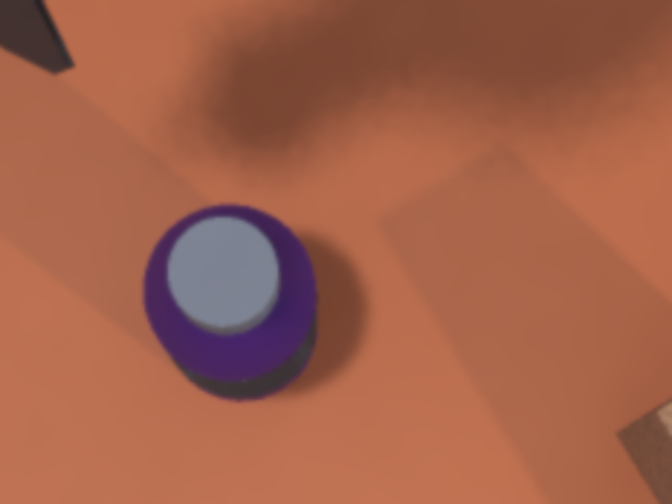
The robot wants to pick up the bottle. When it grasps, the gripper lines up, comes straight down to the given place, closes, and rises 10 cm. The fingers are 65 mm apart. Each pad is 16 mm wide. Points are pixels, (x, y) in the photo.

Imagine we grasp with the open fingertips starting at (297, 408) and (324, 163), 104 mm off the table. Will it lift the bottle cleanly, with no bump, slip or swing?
No
